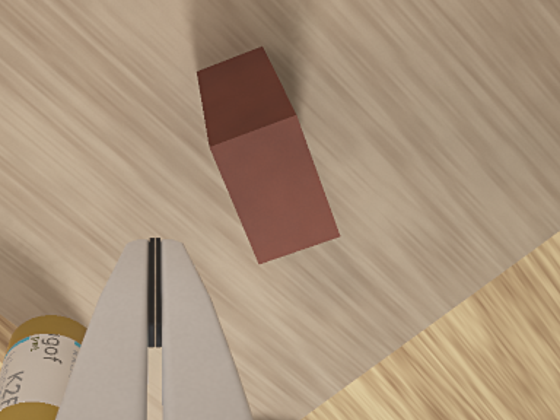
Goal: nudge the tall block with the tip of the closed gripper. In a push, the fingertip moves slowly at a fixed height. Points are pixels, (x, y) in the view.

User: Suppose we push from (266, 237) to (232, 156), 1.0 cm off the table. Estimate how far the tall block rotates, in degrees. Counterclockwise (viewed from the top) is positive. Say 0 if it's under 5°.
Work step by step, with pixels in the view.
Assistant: In the view, it goes mostly up.
The center of mass is at (260, 145). Projected to the push's height, it's at (251, 116).
The push's line passes left of the center of mass.
Pushing up, left of the center of mass, turns it clockwise.
Answer: -13
